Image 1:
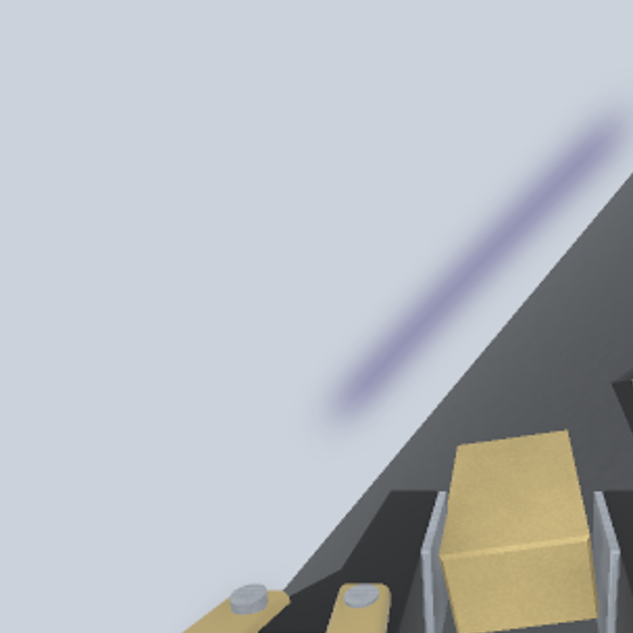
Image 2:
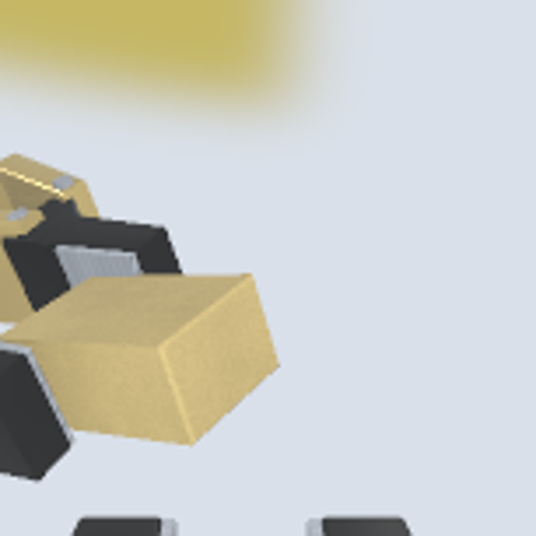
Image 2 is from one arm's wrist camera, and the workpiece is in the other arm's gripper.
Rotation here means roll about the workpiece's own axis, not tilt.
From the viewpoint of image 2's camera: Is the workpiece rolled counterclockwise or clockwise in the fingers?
clockwise
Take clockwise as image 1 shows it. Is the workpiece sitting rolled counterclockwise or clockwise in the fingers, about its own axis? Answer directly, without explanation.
counterclockwise
